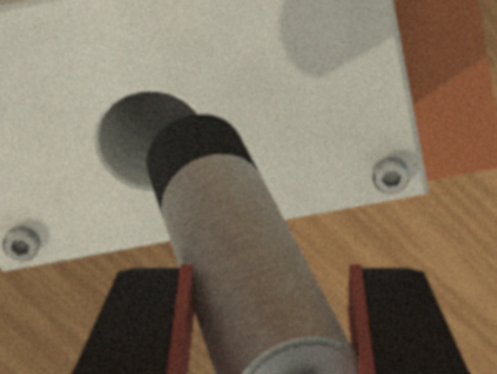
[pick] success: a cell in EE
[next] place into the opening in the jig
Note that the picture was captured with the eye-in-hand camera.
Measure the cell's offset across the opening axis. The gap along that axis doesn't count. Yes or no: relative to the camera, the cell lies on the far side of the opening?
No

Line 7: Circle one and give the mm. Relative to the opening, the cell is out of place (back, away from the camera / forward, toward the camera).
Forward, toward the camera, 6.6 mm

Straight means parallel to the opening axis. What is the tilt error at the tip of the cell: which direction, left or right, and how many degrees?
Left, 16°

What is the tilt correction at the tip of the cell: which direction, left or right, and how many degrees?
Right, 16°

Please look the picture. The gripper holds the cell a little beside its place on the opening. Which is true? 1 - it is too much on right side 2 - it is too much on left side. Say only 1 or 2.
1

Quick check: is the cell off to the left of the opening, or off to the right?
It's off to the right.

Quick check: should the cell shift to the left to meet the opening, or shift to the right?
It should shift to the left.

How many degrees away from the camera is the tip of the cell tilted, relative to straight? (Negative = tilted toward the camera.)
3°

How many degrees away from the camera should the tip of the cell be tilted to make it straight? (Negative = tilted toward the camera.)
-3°
